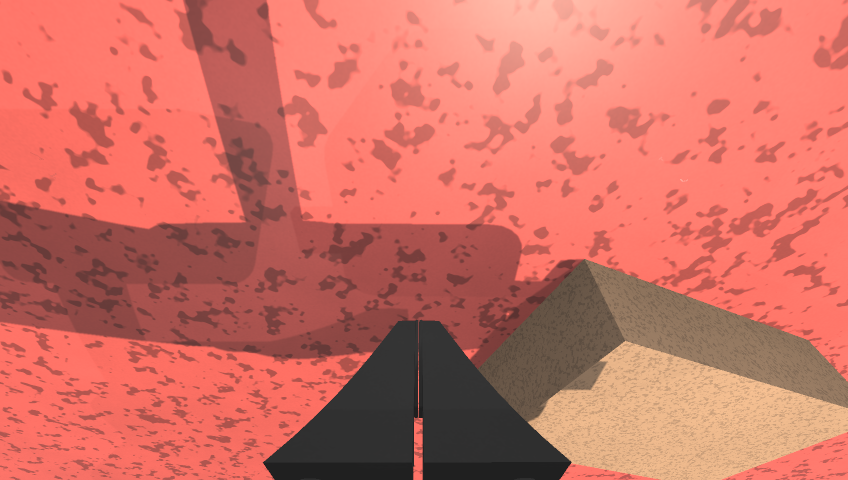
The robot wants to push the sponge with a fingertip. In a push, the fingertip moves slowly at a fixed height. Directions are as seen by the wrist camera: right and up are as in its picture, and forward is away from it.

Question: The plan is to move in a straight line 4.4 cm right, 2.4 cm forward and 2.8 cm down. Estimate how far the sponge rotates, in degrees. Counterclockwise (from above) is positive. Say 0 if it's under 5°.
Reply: 12
